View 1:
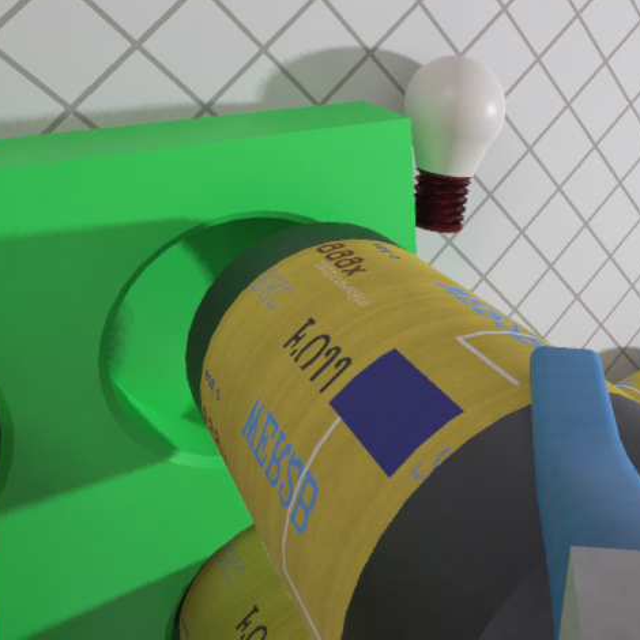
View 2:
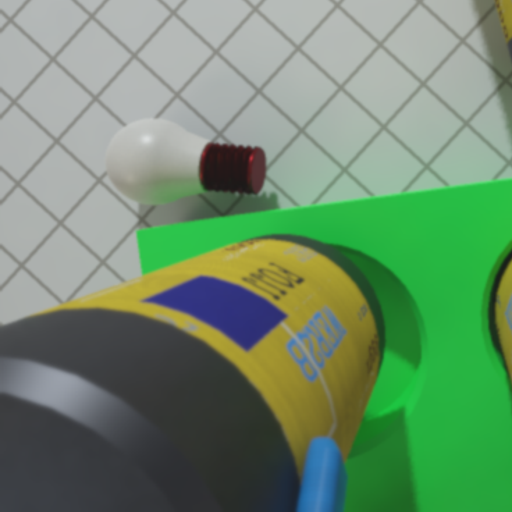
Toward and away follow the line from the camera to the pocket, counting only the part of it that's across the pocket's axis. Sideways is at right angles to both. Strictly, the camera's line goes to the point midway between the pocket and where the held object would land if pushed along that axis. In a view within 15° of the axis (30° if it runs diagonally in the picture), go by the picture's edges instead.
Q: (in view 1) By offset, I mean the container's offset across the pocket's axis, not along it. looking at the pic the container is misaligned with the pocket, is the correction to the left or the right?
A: to the left
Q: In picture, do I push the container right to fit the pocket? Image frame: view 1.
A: No
